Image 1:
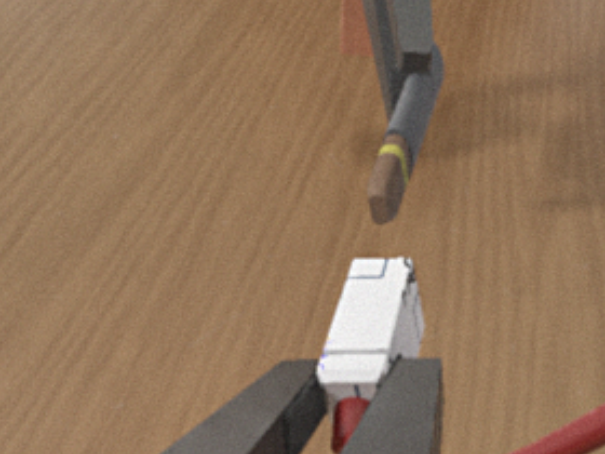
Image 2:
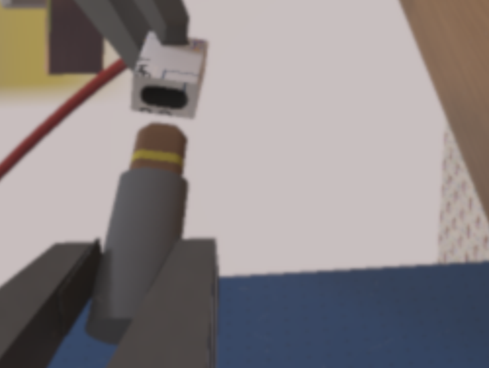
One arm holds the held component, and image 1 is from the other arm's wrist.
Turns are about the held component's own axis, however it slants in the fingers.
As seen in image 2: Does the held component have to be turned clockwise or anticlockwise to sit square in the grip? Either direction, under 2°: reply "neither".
Anticlockwise

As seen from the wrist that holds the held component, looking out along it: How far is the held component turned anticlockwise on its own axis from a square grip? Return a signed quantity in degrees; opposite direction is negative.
-14
